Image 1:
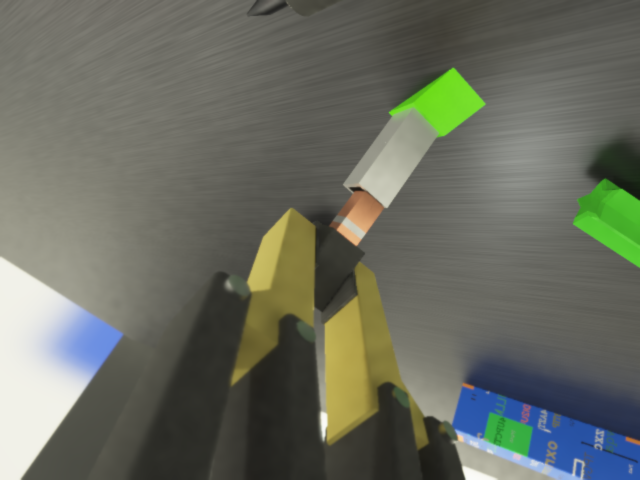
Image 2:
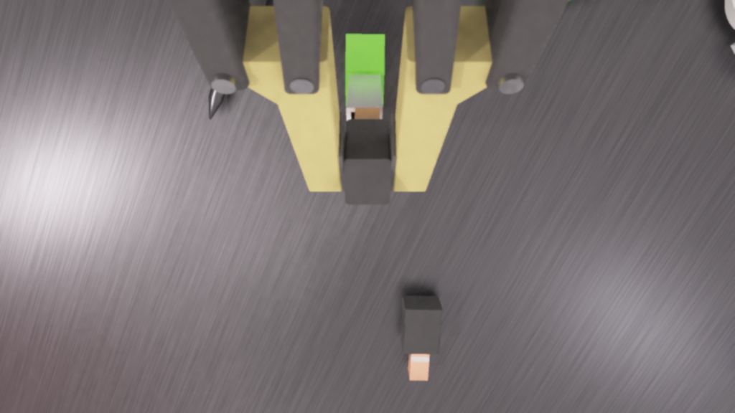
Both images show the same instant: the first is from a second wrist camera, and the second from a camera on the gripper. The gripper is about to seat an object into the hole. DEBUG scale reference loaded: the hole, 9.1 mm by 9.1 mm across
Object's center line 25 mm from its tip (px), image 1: (321, 264)
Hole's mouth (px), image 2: (364, 124)
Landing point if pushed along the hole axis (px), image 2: (367, 117)
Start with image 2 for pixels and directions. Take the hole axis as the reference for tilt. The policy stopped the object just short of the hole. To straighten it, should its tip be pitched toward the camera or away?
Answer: Its tip should be pitched away from the camera.
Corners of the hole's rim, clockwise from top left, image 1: (347, 187), (360, 186), (381, 205), (367, 204)
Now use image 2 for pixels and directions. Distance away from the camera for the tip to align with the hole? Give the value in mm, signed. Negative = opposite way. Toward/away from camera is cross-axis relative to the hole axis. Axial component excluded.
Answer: 2.7
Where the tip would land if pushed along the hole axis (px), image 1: (370, 197)
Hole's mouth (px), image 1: (364, 196)
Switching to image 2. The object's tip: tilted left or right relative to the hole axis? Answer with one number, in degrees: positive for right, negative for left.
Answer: 0
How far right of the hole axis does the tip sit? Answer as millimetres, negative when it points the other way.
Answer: 1.0
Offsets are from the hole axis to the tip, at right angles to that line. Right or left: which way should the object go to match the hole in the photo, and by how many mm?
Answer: Left, 1.0 mm
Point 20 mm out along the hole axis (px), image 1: (327, 248)
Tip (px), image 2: (367, 117)
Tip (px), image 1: (369, 198)
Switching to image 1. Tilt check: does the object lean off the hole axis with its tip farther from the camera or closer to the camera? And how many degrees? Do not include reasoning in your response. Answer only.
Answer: Closer, 3°
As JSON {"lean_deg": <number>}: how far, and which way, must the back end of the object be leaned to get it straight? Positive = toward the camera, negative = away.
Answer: {"lean_deg": 3}
